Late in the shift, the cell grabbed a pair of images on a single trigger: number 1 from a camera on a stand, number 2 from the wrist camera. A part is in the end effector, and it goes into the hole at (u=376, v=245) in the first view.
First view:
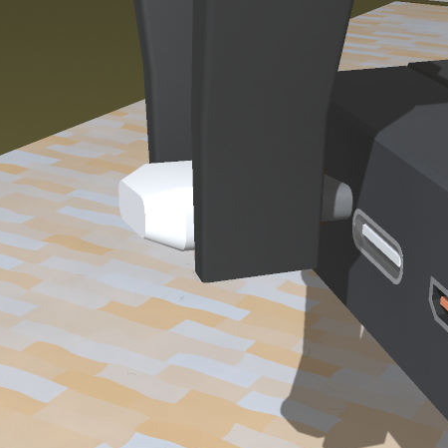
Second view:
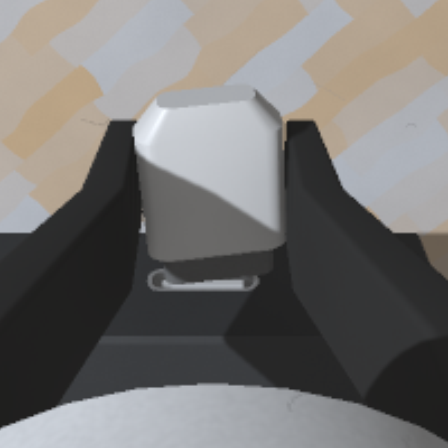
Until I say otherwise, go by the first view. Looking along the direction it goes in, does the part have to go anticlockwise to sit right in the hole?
No
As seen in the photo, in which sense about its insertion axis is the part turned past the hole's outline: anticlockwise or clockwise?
anticlockwise
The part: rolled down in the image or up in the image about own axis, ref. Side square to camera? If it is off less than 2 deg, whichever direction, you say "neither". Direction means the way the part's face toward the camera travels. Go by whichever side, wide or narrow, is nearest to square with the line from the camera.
Down
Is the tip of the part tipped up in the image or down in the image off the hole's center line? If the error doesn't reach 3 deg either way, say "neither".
neither
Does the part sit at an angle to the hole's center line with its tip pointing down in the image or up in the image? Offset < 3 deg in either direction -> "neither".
neither
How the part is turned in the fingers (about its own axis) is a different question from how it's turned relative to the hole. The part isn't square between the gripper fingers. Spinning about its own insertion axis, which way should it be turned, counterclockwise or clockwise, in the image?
clockwise
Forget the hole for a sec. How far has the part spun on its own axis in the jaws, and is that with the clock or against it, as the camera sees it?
6.3 degrees against the clock
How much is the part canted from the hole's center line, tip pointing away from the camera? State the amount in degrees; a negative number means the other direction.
4.6
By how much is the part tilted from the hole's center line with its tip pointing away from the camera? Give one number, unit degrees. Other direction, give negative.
4.6
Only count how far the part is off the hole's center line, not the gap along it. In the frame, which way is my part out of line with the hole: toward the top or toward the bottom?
top
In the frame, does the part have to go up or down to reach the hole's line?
It has to go down in the frame.
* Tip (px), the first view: (327, 191)
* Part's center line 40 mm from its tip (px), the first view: (132, 208)
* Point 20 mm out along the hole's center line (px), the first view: (283, 257)
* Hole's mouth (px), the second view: (202, 279)
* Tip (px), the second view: (219, 271)
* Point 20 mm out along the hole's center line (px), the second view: (202, 202)
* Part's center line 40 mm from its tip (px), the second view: (205, 96)
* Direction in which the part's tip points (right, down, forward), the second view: [0.07, 0.86, 0.51]
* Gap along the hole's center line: 9.8 mm
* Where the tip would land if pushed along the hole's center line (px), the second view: (218, 309)
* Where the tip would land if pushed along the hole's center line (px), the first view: (372, 186)
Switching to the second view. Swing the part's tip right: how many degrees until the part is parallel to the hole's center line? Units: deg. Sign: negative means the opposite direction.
-3.8
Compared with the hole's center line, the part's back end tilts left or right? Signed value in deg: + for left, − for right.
3.8
